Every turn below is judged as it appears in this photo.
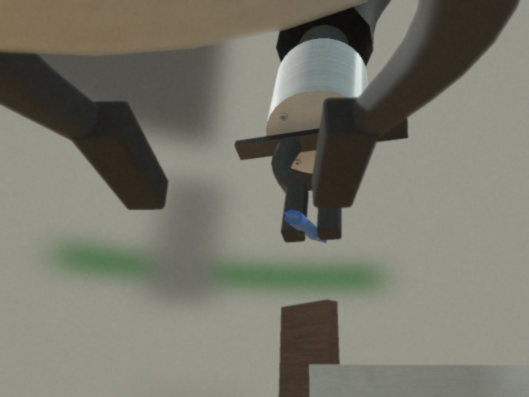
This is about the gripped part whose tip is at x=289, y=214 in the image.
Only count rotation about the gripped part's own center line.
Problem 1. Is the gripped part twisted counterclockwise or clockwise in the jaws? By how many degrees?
clockwise, 18.0 degrees
